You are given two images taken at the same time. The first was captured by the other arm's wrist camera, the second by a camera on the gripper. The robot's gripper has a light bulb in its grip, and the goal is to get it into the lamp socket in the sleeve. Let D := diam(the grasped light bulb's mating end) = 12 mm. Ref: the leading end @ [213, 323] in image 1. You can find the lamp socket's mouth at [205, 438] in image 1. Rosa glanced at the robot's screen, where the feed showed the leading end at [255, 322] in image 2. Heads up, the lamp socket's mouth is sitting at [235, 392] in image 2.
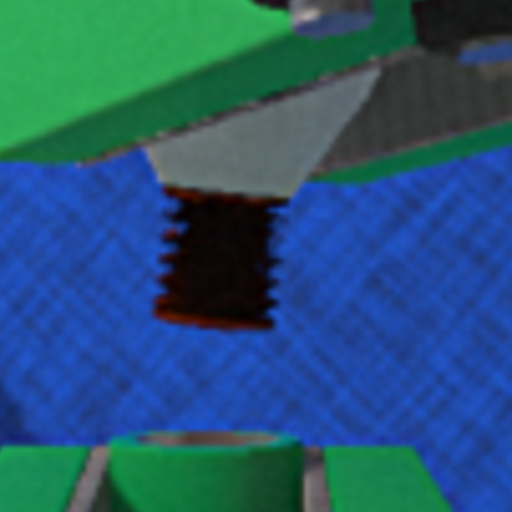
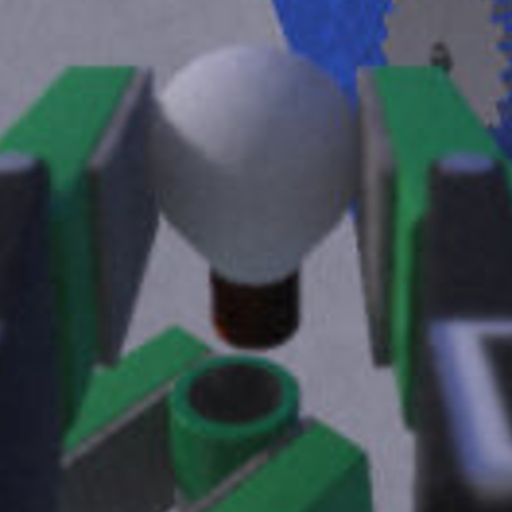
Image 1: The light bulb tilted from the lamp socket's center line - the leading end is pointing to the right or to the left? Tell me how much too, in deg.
Left, 6°

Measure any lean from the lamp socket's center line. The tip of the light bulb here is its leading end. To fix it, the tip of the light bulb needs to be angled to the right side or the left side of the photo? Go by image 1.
It needs to be angled to the right side.

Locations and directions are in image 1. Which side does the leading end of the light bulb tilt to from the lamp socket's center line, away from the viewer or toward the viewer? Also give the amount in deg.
Away, 5°

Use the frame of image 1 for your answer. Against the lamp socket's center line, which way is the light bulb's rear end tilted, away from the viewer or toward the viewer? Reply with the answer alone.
Toward

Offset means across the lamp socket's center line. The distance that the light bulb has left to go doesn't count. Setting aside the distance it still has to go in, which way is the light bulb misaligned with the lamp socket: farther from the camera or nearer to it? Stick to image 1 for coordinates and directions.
Farther

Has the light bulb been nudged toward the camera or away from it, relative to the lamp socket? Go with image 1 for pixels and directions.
Away from it

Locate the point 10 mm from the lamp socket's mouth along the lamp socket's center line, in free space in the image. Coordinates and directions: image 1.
[205, 327]

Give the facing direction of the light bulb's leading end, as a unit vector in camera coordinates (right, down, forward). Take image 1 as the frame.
[-0.11, 0.96, 0.27]

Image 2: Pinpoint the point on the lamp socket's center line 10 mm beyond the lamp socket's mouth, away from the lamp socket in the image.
[233, 332]

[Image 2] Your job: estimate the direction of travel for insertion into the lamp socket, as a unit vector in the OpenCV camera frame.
[0.00, 0.88, 0.47]

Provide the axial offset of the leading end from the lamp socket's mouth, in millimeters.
10.3 mm

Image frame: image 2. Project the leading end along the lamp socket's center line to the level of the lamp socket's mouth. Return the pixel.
[256, 384]

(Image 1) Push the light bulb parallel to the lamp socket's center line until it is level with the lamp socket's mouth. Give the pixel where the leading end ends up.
[214, 435]

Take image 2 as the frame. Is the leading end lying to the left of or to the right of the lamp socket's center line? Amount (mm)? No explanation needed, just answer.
Right, 3.0 mm

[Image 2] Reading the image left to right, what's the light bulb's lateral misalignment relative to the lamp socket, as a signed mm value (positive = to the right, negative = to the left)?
+3.0 mm
